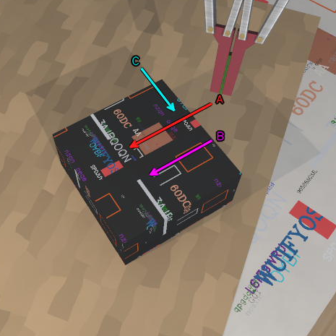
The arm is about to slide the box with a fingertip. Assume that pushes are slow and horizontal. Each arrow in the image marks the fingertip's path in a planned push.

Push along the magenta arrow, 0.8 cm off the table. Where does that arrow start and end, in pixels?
From (211, 140) to (150, 174)

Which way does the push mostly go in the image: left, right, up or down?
left

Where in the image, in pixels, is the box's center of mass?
(144, 168)

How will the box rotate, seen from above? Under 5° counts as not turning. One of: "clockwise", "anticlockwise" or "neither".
neither
